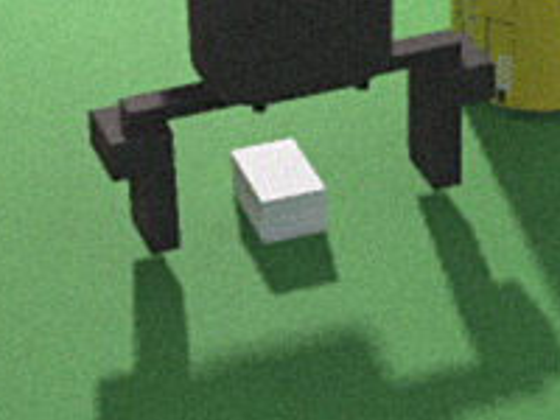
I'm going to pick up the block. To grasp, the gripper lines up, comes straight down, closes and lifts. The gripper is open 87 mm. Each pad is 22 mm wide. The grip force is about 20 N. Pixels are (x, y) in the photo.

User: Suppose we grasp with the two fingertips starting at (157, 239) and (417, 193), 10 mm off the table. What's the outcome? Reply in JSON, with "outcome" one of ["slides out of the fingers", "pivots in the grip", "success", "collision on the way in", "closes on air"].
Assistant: {"outcome": "success"}
